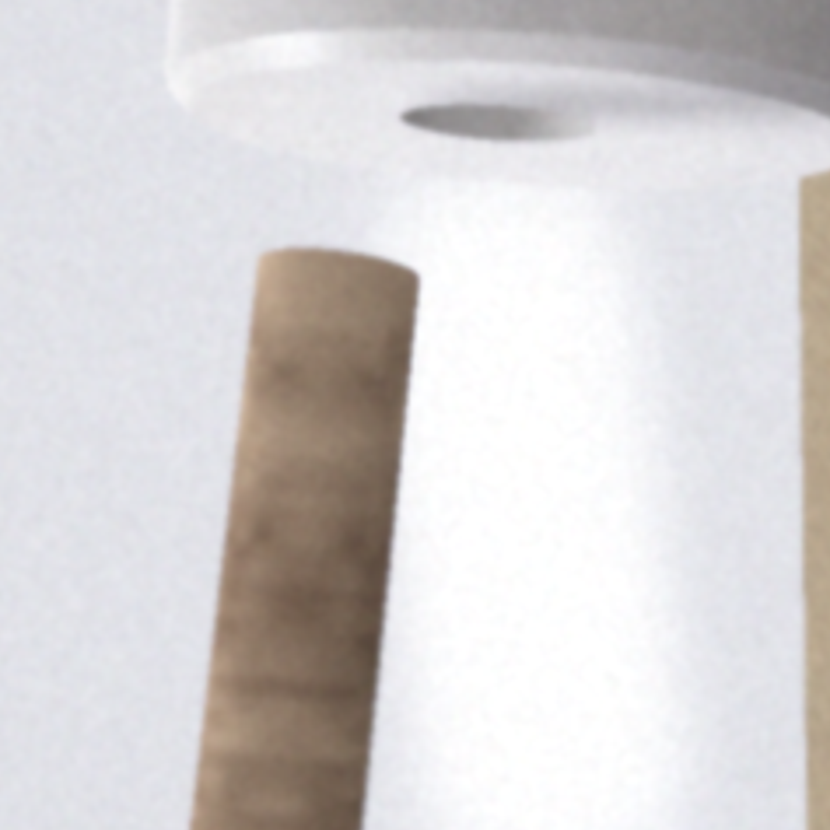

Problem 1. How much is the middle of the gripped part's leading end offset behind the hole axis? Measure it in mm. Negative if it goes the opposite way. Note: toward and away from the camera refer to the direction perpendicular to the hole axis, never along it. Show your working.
Tip at [340, 269], hole at [497, 124]
Gap along the axis ≈ 9.5 mm
Pushed straight in, it lands at [351, 102]
Its miss has a component of 11.1 px toward the viewer
Scale that way ≈ 3.2 px/mm
Offset = 11.1 / 3.2 = 3.5 mm
So: -3.5
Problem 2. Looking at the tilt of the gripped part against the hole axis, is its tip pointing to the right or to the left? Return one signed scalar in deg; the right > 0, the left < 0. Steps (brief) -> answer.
Tip at [340, 269]
20 mm back along its center line: [300, 621]
If it were straight, that would be at [317, 620]
The difference has a component of 14.9 px to the left
At about 17.93 px/mm, that's 14.9 / 17.93 = 0.8 mm
Its back end leans asin(0.8 / 20) = 2° that way, so its tip points to the right
So: 2
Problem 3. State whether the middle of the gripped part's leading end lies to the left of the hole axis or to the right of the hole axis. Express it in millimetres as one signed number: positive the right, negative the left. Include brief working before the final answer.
Tip at [340, 269], hole at [497, 124]
Gap along the axis ≈ 9.5 mm
Pushed straight in, it lands at [351, 102]
Its miss has a component of 147.9 px to the left
Scale that way ≈ 17.31 px/mm
Offset = 147.9 / 17.31 = 8.5 mm
So: -8.5
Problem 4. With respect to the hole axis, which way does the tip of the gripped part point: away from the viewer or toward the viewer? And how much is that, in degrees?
8° away
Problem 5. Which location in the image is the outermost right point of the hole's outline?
[596, 131]
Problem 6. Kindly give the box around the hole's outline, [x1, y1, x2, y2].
[399, 103, 597, 142]
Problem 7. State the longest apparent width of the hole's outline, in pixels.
198
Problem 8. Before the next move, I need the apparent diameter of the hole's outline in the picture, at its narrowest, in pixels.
36
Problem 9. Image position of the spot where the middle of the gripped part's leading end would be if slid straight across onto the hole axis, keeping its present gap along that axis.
[487, 285]
